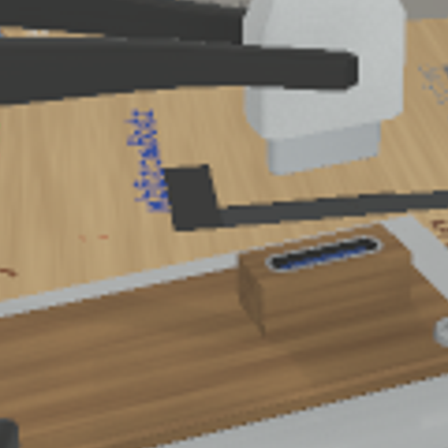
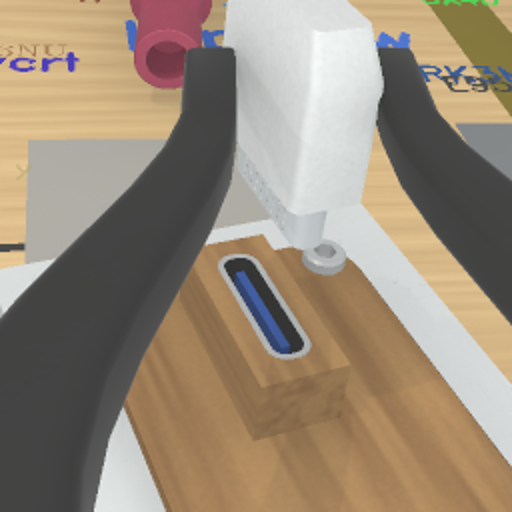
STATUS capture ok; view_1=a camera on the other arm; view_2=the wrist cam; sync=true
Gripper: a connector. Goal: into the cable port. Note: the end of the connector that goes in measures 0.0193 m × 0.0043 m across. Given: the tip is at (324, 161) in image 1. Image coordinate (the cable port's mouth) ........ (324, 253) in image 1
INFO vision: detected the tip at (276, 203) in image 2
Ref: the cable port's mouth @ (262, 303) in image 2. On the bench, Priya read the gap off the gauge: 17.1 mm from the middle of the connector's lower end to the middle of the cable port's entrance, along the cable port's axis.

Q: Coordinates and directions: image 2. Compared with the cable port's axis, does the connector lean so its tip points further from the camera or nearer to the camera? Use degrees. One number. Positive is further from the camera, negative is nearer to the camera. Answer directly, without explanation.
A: 0
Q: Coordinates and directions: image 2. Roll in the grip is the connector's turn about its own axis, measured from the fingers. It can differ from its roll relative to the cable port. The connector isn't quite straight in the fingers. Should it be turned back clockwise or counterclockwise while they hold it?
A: It should be turned back clockwise, 22 degrees.
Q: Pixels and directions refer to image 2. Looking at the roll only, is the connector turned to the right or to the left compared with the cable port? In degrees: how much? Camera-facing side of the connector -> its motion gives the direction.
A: 0°
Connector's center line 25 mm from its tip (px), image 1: (324, 9)
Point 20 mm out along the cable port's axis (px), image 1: (324, 144)
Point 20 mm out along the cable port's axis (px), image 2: (279, 184)
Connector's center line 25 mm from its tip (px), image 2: (302, 30)
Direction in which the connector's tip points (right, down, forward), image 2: [-0.09, 0.86, 0.51]
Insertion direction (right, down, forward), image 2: [-0.09, 0.86, 0.51]
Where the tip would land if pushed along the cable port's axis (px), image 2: (262, 303)
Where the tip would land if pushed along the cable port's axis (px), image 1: (324, 253)
